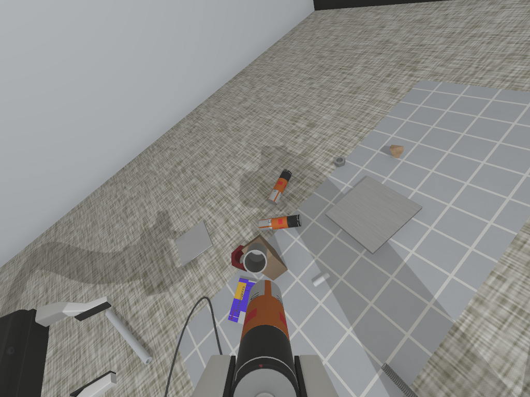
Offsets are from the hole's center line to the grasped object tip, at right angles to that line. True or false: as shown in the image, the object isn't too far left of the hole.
True
